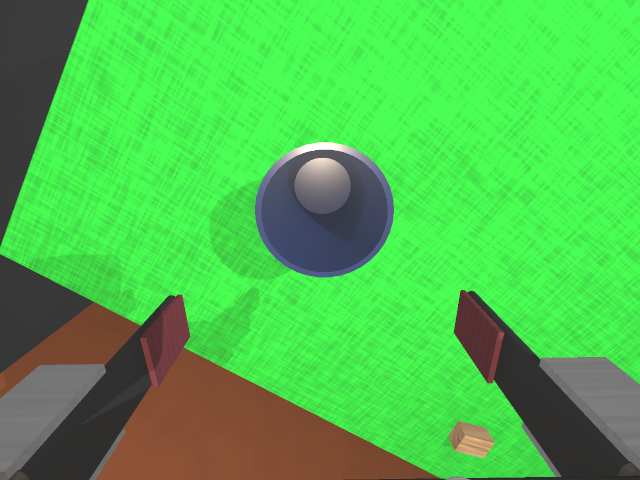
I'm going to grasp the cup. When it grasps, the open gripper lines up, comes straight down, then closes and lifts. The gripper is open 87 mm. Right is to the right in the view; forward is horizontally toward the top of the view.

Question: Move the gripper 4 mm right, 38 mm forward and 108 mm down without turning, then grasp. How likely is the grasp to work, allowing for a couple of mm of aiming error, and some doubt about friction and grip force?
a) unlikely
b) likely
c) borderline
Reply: c

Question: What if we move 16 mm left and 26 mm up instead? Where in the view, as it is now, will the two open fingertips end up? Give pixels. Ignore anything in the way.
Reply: (76, 376) and (435, 371)

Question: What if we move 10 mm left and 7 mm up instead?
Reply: (142, 329) and (431, 325)

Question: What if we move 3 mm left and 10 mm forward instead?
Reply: (173, 289) and (452, 285)

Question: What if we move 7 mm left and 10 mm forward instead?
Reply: (159, 287) and (438, 283)
